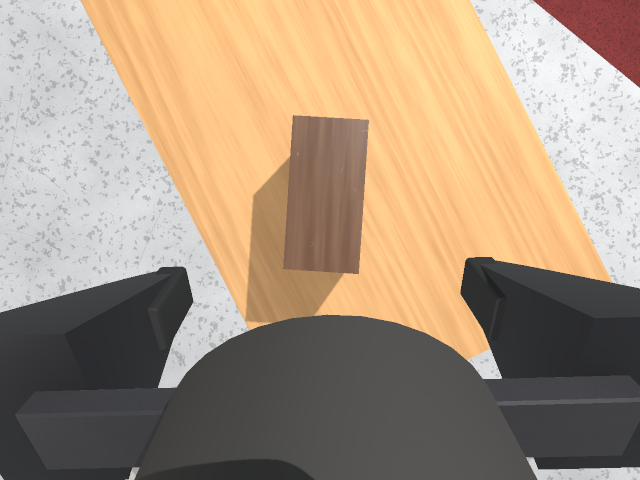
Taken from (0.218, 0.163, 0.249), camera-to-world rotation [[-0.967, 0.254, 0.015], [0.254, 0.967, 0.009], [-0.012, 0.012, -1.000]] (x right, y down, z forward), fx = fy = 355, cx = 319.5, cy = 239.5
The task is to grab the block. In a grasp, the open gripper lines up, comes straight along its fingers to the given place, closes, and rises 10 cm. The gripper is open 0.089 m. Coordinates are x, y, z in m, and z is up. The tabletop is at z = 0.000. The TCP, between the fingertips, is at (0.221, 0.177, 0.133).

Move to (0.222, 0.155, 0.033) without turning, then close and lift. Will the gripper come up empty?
No

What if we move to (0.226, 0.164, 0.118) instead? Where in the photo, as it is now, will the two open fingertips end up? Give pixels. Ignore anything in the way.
(183, 248) and (424, 240)

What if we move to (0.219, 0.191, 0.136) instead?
(204, 324) and (482, 316)

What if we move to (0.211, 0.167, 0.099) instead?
(237, 242) and (447, 236)

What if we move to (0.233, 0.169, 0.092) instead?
(196, 259) and (396, 253)
